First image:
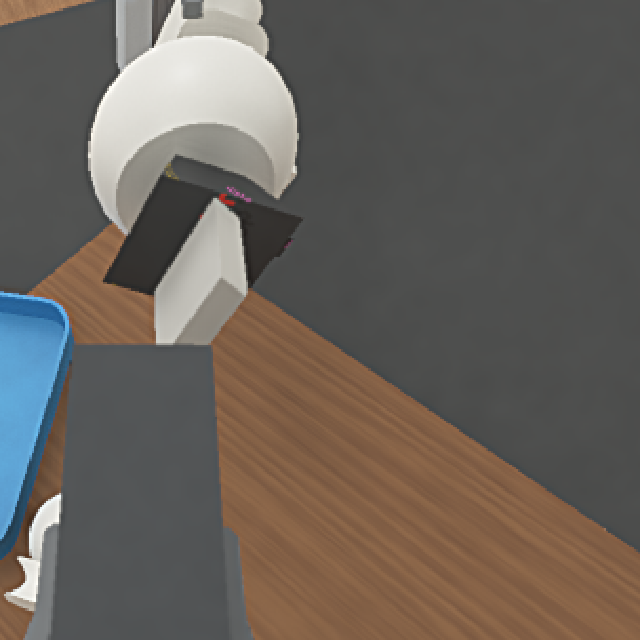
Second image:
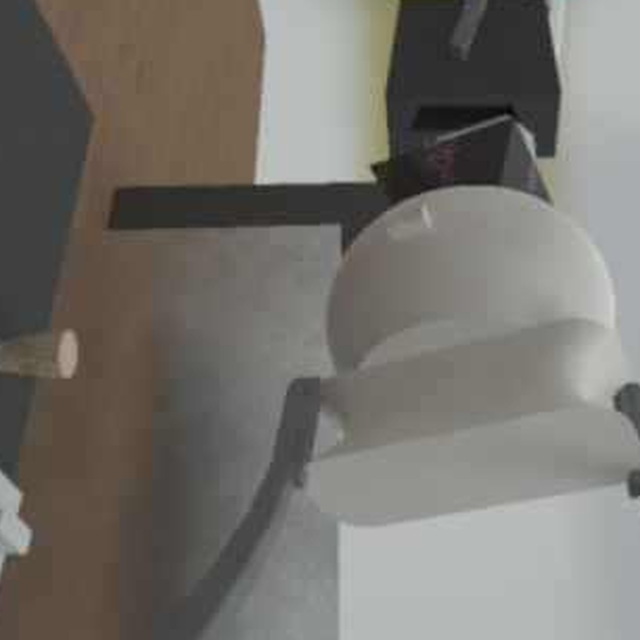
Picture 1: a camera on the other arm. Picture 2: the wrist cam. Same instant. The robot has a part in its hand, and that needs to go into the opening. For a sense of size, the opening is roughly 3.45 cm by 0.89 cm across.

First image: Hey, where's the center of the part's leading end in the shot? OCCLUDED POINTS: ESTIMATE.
(203, 327)
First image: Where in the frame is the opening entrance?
(159, 427)
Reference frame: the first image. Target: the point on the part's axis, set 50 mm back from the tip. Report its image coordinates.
(192, 174)
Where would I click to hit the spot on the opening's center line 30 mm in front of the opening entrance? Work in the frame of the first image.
(158, 310)
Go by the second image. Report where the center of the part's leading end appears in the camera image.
(467, 140)
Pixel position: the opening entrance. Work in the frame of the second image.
(466, 118)
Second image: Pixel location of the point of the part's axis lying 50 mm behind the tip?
(467, 279)
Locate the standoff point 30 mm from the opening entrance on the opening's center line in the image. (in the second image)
(465, 181)
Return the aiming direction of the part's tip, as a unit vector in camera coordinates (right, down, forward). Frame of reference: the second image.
[0.05, -0.65, 0.76]
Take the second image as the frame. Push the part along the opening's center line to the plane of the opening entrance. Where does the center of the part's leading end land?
(468, 90)
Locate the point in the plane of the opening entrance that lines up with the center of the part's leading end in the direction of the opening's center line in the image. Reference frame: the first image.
(208, 427)
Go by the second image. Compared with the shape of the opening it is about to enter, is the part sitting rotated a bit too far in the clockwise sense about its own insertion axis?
No
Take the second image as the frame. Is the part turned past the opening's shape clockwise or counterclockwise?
counterclockwise
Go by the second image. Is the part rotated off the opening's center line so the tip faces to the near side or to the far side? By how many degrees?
Near side, 1 deg
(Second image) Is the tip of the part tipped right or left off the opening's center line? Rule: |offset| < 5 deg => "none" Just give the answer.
none
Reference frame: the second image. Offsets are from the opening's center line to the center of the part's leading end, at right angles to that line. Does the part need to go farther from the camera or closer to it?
Farther from the camera, by 9.5 mm.
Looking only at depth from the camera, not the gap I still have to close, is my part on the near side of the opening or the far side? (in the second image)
It's on the near side.
